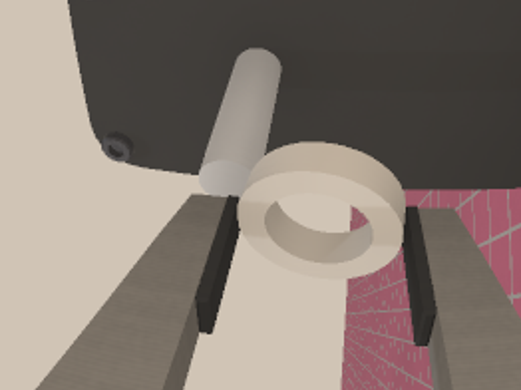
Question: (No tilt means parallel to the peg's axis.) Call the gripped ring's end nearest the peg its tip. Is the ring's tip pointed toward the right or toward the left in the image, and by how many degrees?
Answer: Toward the right, 7°

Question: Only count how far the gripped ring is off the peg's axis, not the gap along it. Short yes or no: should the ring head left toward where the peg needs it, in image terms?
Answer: Yes

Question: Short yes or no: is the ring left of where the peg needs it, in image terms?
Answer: No
